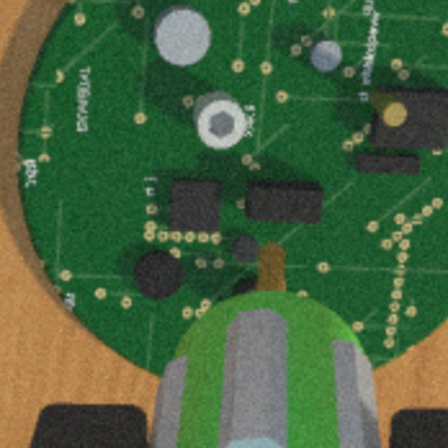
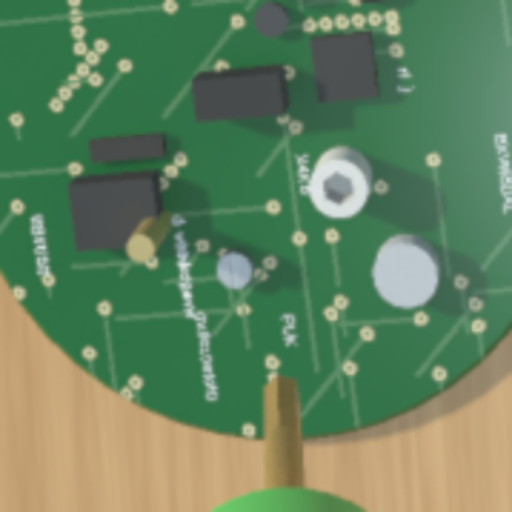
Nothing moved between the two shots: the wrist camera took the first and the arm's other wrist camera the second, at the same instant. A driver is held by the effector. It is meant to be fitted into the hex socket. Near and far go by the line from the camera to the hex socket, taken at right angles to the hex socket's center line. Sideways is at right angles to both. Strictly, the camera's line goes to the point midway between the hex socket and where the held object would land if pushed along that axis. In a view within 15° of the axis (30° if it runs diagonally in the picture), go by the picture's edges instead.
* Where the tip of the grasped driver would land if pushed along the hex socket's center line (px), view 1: (206, 123)
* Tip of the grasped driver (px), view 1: (271, 253)
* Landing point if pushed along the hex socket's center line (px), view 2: (356, 188)
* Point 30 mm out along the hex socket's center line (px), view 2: (297, 289)
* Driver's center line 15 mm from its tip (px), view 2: (283, 476)
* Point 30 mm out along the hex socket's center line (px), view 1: (257, 192)

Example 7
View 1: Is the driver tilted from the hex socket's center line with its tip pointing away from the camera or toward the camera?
Away

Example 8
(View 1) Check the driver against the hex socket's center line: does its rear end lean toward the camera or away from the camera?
Toward

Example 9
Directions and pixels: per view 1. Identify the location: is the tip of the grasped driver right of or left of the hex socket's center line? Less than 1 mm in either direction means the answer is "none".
Left

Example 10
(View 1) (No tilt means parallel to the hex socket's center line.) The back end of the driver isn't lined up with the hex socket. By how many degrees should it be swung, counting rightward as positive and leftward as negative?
+9°
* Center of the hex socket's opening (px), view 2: (338, 188)
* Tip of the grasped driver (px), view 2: (281, 391)

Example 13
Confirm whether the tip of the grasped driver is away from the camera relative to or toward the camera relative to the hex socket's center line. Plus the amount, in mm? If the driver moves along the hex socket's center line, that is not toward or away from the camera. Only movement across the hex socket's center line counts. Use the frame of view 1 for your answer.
Toward, 1.2 mm
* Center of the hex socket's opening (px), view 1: (221, 124)
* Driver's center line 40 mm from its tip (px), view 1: (268, 404)

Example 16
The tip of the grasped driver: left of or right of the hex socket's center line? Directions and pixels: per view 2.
Right

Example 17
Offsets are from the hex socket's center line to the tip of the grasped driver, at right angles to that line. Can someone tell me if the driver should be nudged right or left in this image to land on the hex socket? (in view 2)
It should be nudged left.
